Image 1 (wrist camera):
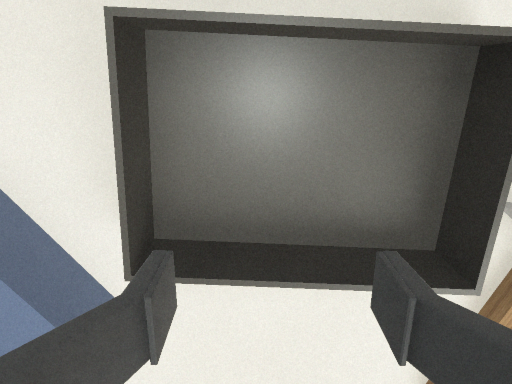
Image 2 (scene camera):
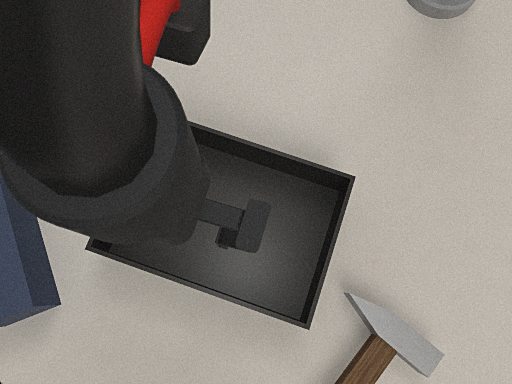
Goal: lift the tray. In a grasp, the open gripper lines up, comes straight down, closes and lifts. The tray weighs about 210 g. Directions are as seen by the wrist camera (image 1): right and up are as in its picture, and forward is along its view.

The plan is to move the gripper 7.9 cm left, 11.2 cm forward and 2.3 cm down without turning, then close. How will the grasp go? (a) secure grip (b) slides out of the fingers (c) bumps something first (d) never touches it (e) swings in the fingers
c

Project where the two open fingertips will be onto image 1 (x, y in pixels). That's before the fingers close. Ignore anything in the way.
(97, 272) and (203, 272)
